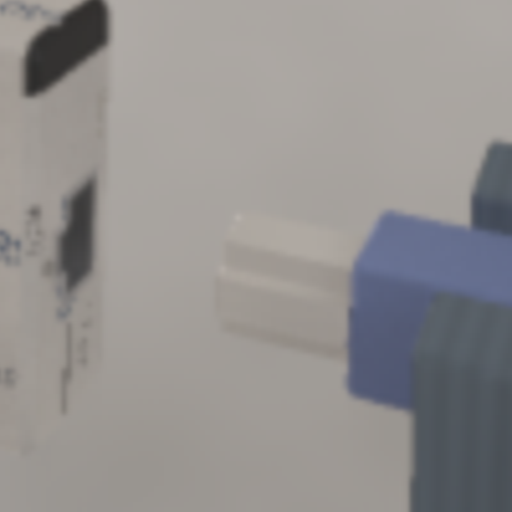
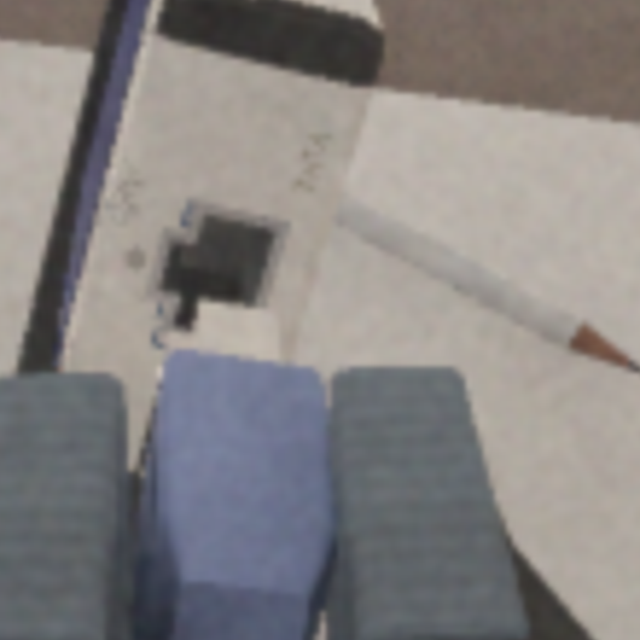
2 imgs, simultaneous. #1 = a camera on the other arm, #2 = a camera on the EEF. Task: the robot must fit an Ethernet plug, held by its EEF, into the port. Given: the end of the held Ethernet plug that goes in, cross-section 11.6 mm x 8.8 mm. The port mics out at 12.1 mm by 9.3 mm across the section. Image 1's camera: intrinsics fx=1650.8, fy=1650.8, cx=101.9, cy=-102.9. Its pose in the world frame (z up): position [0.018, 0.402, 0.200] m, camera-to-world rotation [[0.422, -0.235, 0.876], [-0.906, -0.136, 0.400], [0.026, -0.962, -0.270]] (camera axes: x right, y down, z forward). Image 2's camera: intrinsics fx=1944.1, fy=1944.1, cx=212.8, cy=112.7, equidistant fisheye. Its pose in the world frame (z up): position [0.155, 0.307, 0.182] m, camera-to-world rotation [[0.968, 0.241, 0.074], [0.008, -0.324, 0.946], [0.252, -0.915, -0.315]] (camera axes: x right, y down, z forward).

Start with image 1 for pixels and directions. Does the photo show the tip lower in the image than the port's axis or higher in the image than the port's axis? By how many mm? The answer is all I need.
higher, 0.2 mm

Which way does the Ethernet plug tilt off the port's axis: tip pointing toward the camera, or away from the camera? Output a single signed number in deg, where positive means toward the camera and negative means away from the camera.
0.0

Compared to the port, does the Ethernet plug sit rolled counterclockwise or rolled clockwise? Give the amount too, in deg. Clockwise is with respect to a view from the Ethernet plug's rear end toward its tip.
counterclockwise, 5.3°
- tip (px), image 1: [232, 270]
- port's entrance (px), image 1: [80, 236]
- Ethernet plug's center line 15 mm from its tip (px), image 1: [364, 301]
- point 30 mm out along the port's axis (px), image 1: [331, 295]
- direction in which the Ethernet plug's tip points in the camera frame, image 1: [-0.91, -0.13, 0.39]
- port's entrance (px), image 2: [223, 278]
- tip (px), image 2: [227, 365]
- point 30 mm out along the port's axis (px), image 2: [226, 430]
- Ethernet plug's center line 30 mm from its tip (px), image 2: [230, 551]
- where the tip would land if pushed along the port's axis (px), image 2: [225, 277]
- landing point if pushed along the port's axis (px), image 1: [80, 234]

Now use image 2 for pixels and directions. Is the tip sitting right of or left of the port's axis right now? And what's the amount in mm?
right, 0.1 mm
